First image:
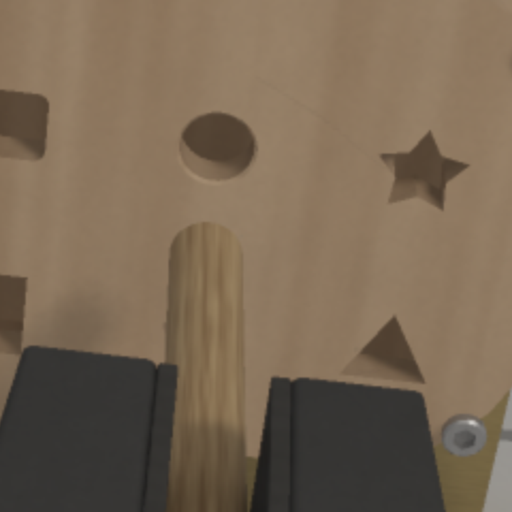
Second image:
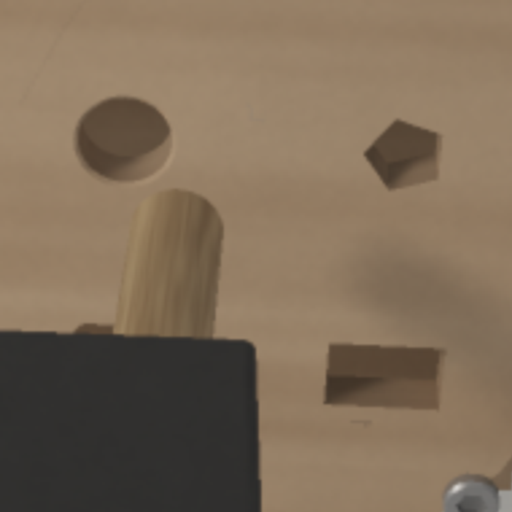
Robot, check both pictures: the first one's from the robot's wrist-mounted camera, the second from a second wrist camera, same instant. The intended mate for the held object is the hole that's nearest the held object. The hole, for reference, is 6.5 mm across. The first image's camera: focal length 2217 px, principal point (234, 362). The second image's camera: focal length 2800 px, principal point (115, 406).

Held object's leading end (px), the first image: (205, 254)
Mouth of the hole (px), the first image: (216, 149)
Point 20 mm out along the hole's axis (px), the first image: (211, 265)
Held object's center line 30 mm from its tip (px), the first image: (203, 453)
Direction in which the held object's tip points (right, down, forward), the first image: [-0.01, -0.52, 0.86]
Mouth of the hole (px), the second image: (125, 142)
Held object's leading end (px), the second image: (176, 230)
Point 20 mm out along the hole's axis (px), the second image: (110, 291)
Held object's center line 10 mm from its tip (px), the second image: (166, 307)
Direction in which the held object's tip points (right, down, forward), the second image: [0.08, -0.53, 0.84]
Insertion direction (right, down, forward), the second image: [0.05, -0.55, 0.84]
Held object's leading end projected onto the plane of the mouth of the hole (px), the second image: (181, 147)
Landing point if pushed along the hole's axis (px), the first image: (209, 188)

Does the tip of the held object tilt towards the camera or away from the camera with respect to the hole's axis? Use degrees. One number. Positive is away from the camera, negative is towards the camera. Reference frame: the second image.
+1

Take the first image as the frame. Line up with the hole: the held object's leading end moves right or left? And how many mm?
Right, 0.5 mm
